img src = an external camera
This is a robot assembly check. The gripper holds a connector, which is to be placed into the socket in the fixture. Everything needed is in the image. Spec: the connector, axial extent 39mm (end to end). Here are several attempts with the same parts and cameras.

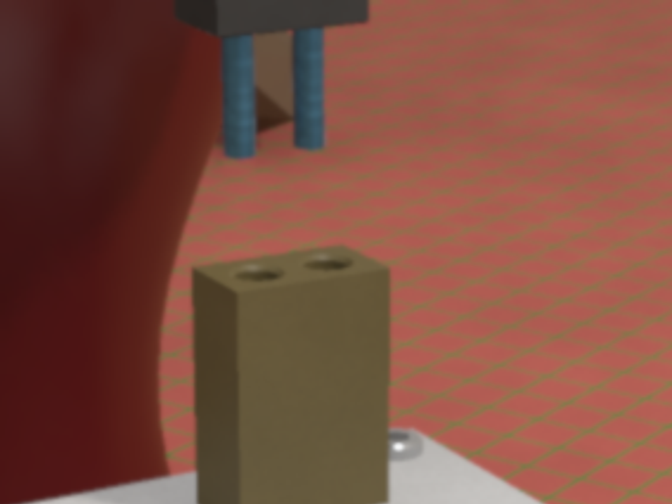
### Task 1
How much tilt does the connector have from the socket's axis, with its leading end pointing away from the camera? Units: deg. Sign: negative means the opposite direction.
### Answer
0.2
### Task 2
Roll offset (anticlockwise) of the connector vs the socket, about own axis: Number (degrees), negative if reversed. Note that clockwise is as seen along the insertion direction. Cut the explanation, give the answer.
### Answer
0.0
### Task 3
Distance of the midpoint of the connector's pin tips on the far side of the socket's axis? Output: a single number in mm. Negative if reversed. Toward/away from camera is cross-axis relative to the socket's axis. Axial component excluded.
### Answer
3.0
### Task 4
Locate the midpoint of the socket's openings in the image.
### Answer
(291, 267)
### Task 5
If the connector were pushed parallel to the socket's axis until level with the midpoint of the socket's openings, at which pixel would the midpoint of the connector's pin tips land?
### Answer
(275, 258)
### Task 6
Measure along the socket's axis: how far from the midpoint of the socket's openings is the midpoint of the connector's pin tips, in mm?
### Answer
11.5 mm

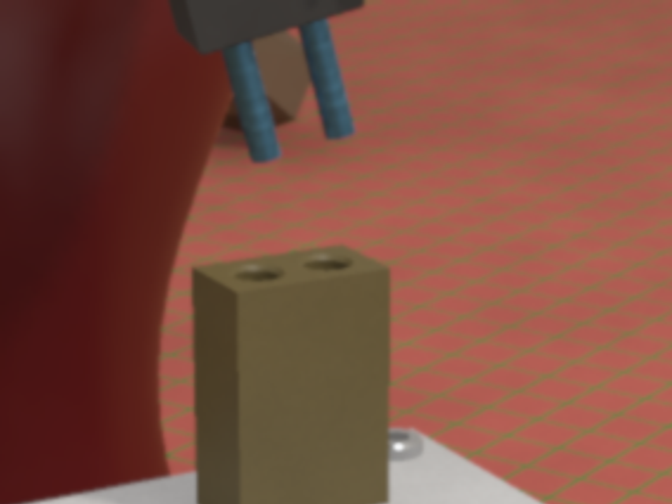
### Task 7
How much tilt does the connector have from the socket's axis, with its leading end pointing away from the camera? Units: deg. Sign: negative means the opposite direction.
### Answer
4.7
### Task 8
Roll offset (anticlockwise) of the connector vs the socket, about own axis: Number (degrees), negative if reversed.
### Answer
-13.0
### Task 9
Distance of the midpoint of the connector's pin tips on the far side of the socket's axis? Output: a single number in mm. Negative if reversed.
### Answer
0.8
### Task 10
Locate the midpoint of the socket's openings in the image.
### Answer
(291, 267)
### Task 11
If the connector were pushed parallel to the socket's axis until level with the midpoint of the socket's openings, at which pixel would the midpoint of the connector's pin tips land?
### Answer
(304, 265)
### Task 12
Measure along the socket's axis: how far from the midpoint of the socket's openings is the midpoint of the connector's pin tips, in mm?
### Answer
12.6 mm

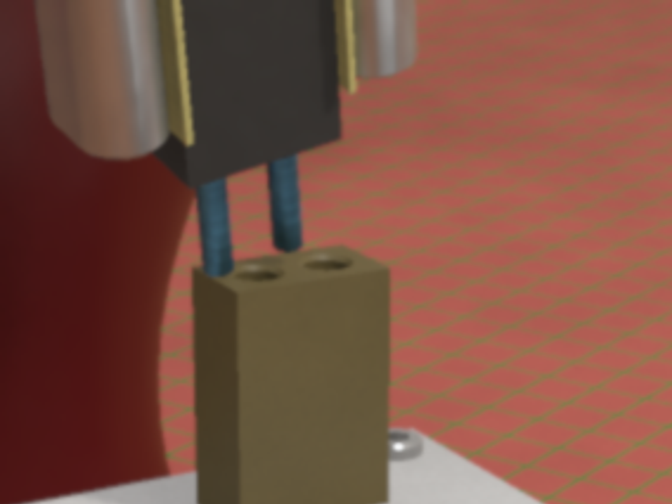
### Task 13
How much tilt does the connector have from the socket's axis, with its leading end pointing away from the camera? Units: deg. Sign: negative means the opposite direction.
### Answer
17.0
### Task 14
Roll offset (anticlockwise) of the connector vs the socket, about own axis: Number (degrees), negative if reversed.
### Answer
0.0
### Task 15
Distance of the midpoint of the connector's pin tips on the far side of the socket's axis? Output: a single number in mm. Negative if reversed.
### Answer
-0.7
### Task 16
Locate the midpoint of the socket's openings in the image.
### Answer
(291, 267)
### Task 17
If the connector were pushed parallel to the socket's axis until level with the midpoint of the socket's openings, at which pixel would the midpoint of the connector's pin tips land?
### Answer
(253, 269)
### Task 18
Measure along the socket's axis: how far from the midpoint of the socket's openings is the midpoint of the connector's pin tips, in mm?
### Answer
1.4 mm

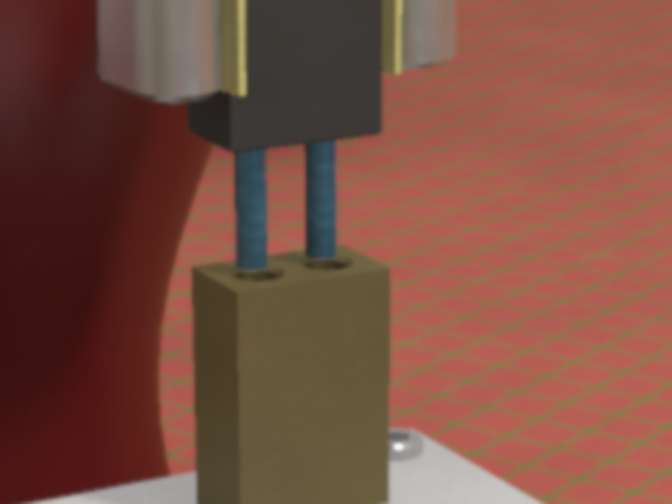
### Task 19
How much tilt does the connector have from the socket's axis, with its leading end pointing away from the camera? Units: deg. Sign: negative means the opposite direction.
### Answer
0.0
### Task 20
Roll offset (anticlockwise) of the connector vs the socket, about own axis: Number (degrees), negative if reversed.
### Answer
0.0
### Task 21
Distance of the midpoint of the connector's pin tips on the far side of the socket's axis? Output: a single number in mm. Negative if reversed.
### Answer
-0.5
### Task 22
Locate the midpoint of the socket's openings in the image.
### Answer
(291, 267)
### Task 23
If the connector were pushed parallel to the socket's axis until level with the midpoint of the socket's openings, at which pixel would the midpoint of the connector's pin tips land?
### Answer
(286, 268)
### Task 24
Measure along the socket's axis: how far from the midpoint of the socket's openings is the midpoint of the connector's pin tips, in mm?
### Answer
0.9 mm

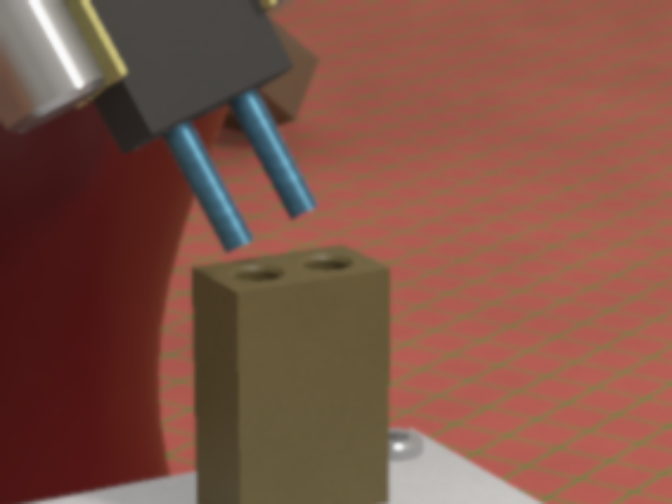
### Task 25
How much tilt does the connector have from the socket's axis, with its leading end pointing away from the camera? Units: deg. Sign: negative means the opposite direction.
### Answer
-16.1
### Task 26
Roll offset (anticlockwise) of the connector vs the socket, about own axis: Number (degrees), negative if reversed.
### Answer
0.0
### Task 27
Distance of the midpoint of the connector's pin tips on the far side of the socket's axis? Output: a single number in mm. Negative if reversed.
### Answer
-3.3
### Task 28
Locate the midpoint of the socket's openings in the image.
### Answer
(291, 267)
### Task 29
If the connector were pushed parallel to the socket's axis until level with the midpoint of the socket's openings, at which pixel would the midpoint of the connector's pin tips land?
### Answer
(273, 277)
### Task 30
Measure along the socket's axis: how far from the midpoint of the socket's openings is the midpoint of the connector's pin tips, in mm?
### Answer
5.0 mm

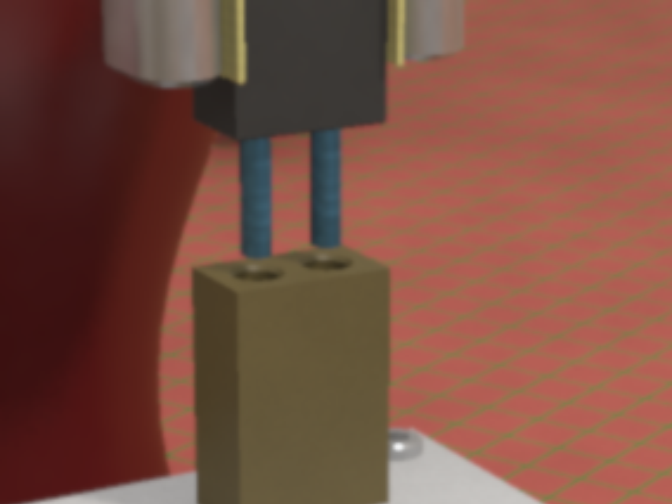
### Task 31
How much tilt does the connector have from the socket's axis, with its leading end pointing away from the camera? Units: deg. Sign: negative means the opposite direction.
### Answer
0.0
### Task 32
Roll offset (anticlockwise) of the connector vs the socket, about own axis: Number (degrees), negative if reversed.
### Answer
0.0
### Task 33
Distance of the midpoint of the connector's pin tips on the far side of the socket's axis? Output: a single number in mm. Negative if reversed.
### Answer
0.0
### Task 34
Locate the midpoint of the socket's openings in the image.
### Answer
(291, 267)
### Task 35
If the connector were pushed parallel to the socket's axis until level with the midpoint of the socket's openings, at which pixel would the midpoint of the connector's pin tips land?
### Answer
(291, 267)
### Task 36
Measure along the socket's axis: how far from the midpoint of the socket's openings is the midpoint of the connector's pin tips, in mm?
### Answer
2.0 mm
